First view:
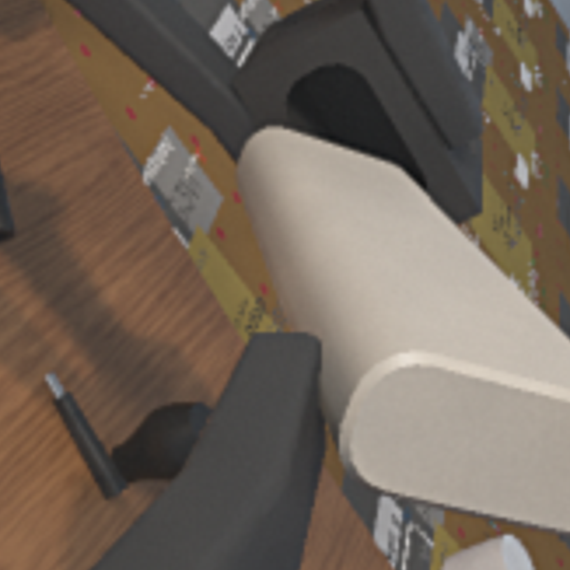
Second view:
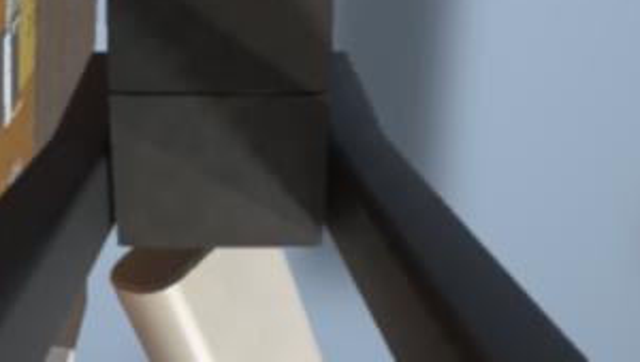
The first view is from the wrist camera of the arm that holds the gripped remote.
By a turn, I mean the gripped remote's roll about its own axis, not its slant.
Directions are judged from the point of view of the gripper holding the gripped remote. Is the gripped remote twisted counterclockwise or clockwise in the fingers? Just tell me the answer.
clockwise
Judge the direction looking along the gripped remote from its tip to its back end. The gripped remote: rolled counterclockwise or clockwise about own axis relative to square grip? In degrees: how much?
20.4 degrees counterclockwise
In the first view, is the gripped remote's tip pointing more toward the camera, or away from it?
away
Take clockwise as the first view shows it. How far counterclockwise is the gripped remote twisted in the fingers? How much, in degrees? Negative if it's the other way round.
-20.4
